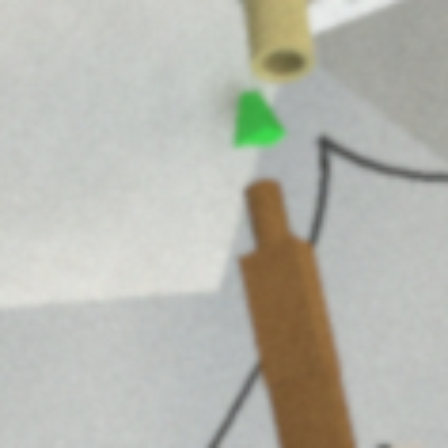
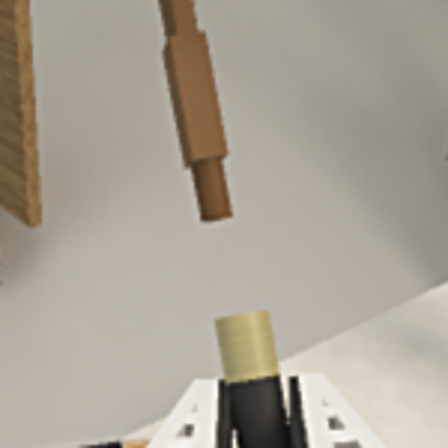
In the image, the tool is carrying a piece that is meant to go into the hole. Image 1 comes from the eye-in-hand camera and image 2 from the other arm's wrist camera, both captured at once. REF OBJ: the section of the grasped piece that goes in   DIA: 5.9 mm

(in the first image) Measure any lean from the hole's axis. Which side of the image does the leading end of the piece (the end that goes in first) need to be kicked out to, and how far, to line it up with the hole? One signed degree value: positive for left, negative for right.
-6°
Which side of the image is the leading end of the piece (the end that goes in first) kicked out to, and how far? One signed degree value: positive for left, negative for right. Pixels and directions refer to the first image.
6°
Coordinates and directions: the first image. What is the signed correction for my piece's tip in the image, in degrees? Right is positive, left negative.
6°
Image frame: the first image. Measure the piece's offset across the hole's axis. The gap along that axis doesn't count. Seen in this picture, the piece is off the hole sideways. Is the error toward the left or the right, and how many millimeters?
Toward the left, 5.1 mm
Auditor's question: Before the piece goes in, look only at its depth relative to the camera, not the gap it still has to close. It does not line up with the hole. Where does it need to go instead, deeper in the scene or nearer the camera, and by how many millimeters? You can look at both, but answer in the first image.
Nearer the camera, 2.8 mm
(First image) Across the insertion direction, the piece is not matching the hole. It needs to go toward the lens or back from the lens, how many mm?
Toward the lens, 2.8 mm.
